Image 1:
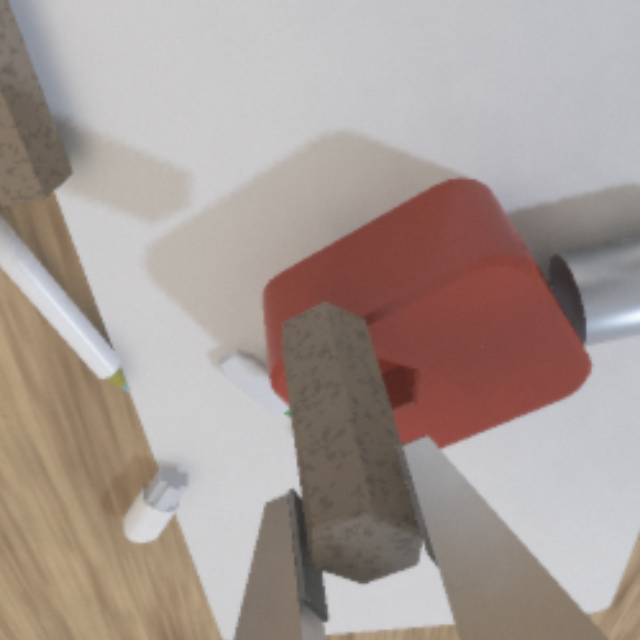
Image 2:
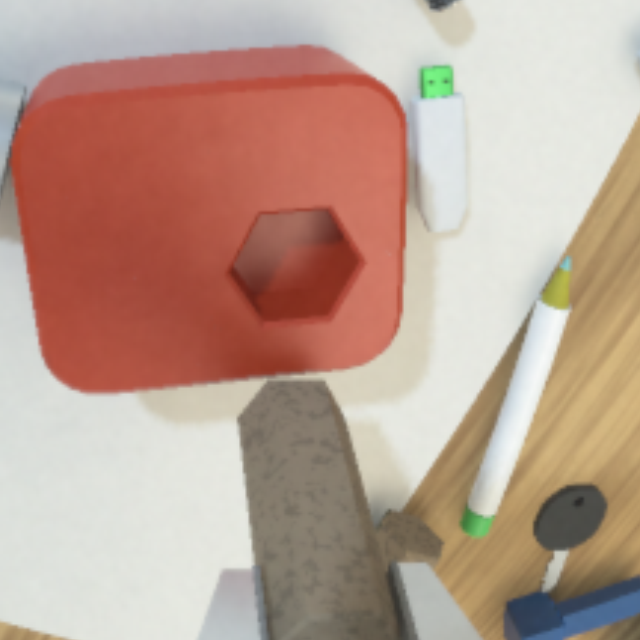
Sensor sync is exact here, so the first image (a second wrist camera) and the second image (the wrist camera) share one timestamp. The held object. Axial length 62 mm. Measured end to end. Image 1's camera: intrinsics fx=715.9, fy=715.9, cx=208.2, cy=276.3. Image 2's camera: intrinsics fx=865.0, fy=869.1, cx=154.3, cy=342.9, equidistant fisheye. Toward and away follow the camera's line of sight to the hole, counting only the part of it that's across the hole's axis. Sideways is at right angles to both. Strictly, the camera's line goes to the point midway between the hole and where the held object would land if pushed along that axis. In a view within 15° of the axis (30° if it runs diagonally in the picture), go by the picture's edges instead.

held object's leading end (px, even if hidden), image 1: [322, 337]
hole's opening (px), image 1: [373, 391]
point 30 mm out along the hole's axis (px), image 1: [394, 484]
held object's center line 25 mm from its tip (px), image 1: [337, 406]
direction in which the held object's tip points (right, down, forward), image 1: [0.00, -0.56, 0.83]
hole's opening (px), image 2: [296, 269]
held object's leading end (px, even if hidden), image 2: [291, 415]
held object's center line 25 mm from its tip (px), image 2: [307, 497]
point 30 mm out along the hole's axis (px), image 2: [331, 340]
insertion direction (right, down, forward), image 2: [-0.06, -0.47, 0.88]
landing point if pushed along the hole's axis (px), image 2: [287, 404]
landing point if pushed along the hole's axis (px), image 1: [320, 324]
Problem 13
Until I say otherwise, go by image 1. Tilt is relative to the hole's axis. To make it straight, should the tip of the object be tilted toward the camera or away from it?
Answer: The tip should be tilted 6° toward the camera.
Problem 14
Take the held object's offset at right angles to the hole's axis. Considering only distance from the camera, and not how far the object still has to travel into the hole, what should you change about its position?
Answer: Move it farther from the camera
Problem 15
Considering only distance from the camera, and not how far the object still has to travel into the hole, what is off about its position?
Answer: It is too close to the camera
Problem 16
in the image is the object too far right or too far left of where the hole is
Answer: too far left
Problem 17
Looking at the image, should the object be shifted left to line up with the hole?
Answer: No
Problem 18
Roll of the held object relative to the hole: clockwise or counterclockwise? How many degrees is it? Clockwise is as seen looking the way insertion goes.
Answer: 5° clockwise
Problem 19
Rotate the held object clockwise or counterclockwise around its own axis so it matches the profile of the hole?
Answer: counterclockwise
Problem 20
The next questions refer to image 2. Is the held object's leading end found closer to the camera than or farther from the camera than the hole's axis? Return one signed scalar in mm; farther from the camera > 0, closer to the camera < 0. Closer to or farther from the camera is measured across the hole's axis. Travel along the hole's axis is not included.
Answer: 29.0
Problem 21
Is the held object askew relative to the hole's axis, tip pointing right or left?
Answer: right
